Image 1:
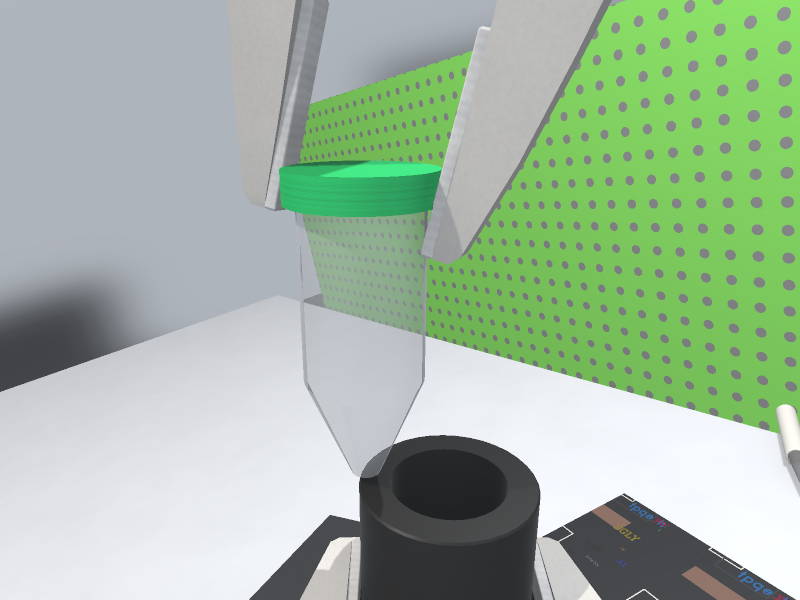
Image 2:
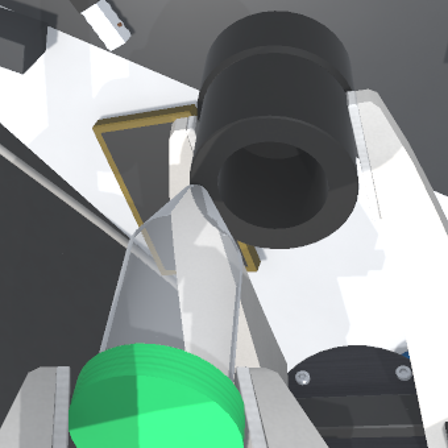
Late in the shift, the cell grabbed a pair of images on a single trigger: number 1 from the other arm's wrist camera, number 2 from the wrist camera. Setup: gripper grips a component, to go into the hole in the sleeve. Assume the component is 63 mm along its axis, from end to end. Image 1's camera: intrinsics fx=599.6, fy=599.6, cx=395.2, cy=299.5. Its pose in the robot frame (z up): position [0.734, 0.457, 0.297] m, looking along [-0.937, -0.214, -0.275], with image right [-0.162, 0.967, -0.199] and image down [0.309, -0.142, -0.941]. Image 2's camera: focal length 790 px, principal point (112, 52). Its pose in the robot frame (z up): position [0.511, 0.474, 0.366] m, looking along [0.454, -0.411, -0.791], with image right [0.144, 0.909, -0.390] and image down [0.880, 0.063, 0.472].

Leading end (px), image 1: (366, 469)
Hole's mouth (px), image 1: (448, 481)
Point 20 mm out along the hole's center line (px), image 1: (451, 396)
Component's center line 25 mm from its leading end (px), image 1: (364, 361)
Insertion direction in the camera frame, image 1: [0.00, 0.95, 0.31]
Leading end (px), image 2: (195, 194)
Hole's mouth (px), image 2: (272, 186)
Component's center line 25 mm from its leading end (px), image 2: (182, 271)
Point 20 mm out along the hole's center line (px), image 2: (269, 246)
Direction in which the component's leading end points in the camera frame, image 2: [0.20, -0.47, 0.86]
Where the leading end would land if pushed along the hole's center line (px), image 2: (196, 190)
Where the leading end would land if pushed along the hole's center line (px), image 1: (366, 476)
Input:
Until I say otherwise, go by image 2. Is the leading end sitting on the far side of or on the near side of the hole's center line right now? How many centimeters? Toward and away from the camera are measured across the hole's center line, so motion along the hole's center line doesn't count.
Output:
0.39 cm to the far side
